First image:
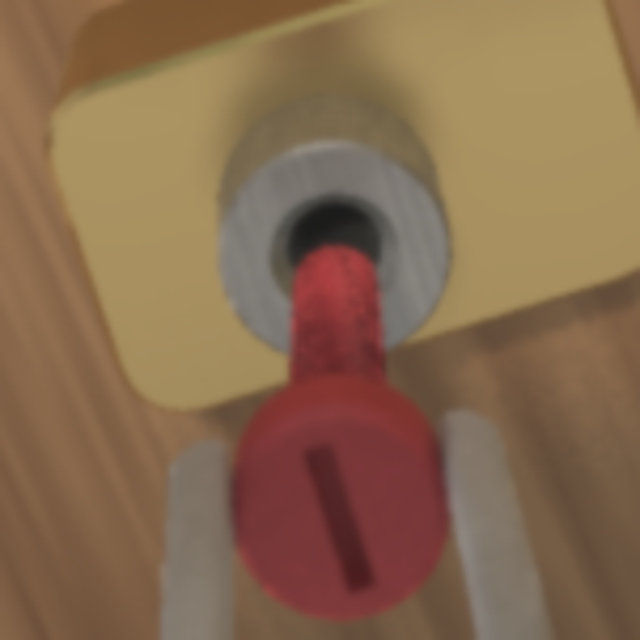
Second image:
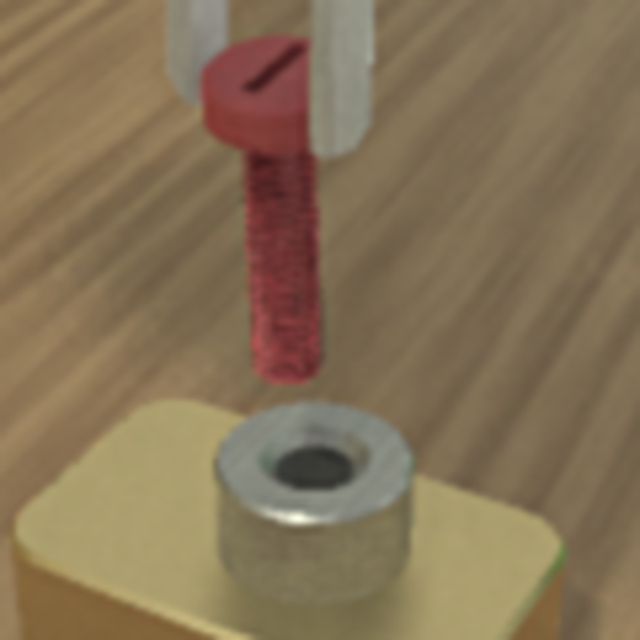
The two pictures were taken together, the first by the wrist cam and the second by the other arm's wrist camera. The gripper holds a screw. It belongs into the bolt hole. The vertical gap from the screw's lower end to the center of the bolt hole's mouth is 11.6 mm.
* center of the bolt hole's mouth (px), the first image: x=335, y=256
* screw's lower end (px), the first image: x=335, y=288
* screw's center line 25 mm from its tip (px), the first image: x=339, y=484
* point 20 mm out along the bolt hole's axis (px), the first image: x=351, y=408
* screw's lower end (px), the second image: x=288, y=364
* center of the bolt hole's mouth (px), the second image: x=314, y=457
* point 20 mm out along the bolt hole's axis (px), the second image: x=315, y=260
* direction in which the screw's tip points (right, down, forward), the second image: [0.03, 0.79, 0.61]
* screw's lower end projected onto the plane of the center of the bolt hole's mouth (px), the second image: x=288, y=476
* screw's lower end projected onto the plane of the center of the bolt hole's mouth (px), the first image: x=328, y=210
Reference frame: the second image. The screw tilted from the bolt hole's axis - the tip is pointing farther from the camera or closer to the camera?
farther
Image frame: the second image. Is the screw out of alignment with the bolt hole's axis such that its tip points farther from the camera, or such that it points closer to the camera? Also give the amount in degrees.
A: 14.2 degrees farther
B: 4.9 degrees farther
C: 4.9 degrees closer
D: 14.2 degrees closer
B
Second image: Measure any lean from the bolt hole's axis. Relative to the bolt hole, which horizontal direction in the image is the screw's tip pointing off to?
Right
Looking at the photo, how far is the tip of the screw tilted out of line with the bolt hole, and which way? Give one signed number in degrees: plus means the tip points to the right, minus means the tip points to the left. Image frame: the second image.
1.8°
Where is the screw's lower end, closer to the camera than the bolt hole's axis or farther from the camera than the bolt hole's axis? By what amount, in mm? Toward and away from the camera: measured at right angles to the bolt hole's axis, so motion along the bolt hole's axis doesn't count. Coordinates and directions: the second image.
closer, 2.8 mm
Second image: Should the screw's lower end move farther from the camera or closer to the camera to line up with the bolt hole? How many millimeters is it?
farther, 2.8 mm
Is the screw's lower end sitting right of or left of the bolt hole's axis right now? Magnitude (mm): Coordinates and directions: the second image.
left, 2.3 mm
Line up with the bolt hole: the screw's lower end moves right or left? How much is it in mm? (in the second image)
right, 2.3 mm
